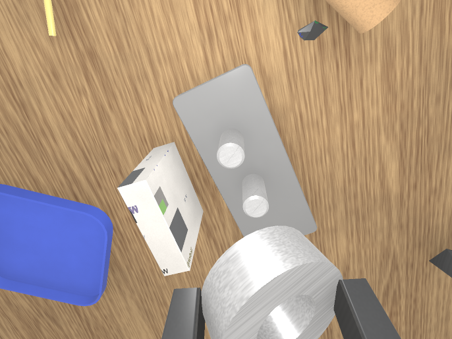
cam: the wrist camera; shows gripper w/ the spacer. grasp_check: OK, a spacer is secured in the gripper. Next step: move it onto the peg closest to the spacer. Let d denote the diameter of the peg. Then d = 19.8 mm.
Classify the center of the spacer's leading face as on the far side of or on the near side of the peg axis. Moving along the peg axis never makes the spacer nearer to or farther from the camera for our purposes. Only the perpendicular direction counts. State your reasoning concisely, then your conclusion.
Leading end at (259, 278), peg at (230, 157)
Gap along the axis ≈ 90.7 mm
Pushed straight on, it lands at (248, 166)
Its miss has a component of 9.7 px to the far side
Scale that way ≈ 1.3 px/mm
Offset = 9.7 / 1.3 = 7.5 mm
Answer: far side
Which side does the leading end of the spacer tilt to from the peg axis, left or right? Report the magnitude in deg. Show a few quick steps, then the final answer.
Leading end at (259, 278)
10 mm back along its center line: (275, 303)
If it were straight, that would be at (262, 306)
The difference has a component of 13.7 px right
At about 3.19 px/mm, that's 13.7 / 3.19 = 4.3 mm
Its tail end leans asin(4.3 / 10) = 25° that way, so its leading end points left
Answer: left, 25°
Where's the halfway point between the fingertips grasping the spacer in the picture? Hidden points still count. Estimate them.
(268, 295)
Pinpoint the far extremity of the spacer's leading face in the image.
(258, 319)
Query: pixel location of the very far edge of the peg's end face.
(230, 167)
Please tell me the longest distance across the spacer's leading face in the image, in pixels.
128 px
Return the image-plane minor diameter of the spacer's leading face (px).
77 px
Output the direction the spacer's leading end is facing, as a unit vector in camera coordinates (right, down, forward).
[-0.39, -0.32, 0.86]
